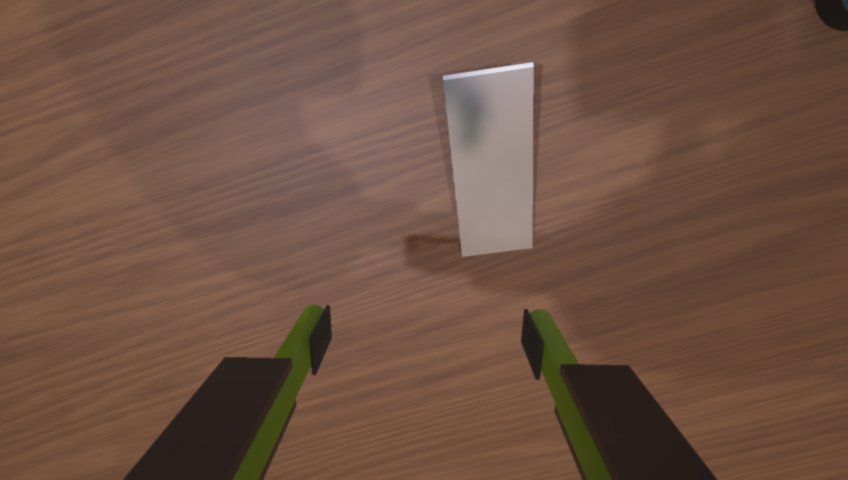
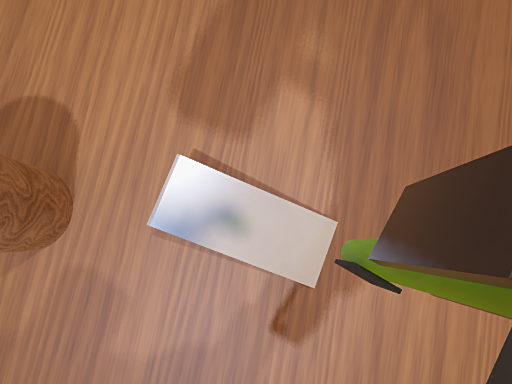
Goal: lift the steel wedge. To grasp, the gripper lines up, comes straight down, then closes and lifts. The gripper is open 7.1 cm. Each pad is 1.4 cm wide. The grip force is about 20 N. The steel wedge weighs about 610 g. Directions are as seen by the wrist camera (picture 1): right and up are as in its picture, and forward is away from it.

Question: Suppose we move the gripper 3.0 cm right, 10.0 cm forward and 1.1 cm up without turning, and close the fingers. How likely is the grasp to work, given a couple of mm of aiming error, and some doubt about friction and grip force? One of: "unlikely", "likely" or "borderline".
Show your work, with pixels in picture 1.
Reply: Open fingertips: [417, 272] and [532, 274]
Their height above the table: 1.3 cm
Way in: clear.
Between the pads: nothing. They close 3.8 cm to the side of it.
Answer: unlikely

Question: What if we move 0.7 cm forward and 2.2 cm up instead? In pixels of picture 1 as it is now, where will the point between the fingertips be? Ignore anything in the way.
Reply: [426, 262]

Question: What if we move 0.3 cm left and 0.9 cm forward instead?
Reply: [418, 318]
